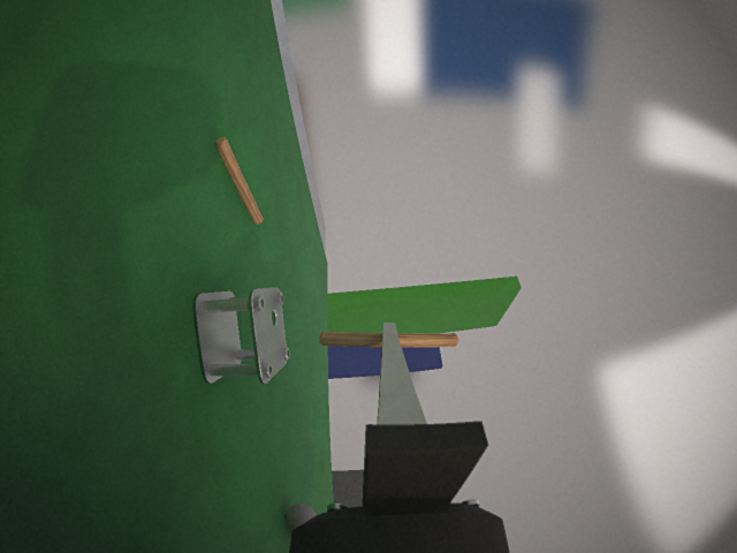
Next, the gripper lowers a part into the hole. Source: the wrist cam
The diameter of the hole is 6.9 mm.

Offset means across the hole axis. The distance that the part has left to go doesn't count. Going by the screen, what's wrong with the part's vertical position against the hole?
It's low
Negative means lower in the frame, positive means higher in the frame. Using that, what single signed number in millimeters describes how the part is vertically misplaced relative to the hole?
-10.3 mm
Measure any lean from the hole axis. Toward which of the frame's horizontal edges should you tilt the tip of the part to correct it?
Toward the bottom edge
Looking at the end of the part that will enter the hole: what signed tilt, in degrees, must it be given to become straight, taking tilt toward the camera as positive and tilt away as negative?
-6°
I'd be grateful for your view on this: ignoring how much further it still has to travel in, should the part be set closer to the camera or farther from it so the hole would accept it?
closer
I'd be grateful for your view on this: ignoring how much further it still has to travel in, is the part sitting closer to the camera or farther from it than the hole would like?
farther
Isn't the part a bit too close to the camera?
No
